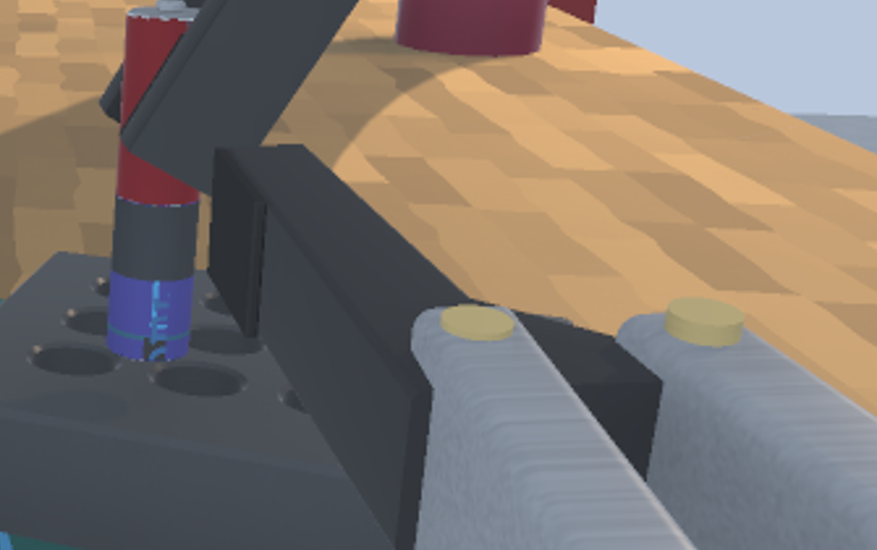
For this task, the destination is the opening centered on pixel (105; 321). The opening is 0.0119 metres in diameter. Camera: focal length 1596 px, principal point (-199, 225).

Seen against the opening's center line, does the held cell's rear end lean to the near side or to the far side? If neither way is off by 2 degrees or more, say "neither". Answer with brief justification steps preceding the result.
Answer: If it were straight, the held cell would be seen about 70° from end-on
It's seen about 70° from end-on
Its rear end leans 70 - 70 = 0°
=> neither
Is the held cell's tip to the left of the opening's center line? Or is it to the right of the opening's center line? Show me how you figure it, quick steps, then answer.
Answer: Bottom at (146, 349), opening at (105, 321)
Gap along the axis ≈ 6.2 mm
Pushed straight in, it lands at (143, 393)
Its miss has a component of 43.3 px right
Scale that way ≈ 7.31 px/mm
Offset = 43.3 / 7.31 = 5.9 mm
=> Right
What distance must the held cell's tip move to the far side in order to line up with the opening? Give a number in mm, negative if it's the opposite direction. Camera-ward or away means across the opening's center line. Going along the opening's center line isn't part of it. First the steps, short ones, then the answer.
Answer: Bottom at (146, 349), opening at (105, 321)
Gap along the axis ≈ 6.2 mm
Pushed straight in, it lands at (143, 393)
Its miss has a component of 68.9 px to the near side
Scale that way ≈ 2.49 px/mm
Offset = 68.9 / 2.49 = 27.7 mm
=> +27.7
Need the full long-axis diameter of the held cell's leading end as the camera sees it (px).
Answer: 79
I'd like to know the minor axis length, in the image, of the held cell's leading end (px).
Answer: 26
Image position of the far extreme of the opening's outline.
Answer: (106, 308)
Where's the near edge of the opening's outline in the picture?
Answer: (103, 334)
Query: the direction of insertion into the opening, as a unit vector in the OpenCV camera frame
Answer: [-0.01, 0.96, 0.28]
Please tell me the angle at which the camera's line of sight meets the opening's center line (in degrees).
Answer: 71
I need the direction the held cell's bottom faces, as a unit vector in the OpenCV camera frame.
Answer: [-0.01, 0.96, 0.27]
